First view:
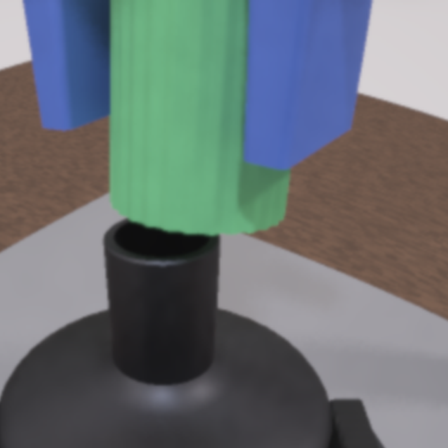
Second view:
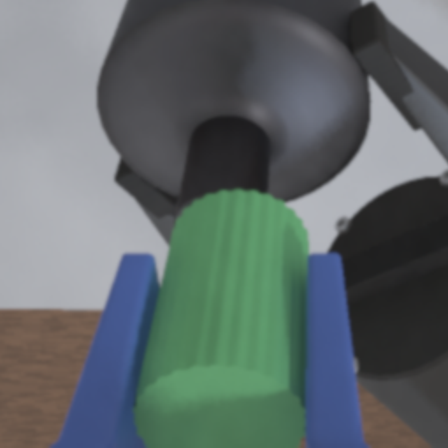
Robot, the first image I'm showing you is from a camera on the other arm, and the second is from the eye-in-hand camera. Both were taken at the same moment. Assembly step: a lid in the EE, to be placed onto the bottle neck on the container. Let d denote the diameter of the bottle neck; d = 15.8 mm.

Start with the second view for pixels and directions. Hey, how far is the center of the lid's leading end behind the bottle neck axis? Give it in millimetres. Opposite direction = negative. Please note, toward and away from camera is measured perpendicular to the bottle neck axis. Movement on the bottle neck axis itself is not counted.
-2.8
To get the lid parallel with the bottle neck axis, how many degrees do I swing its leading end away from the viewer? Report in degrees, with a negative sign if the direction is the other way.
-6
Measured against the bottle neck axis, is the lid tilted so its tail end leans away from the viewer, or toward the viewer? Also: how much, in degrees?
Toward, 6 degrees
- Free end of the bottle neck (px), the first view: x=161, y=234
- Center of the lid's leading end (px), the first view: x=197, y=203
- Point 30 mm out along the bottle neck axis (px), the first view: x=155, y=7
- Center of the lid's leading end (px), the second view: x=240, y=241
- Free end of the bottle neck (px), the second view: x=219, y=227
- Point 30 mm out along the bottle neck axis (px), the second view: x=197, y=399
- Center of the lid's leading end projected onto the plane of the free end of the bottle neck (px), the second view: x=243, y=218
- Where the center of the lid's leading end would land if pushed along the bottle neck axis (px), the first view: x=197, y=236
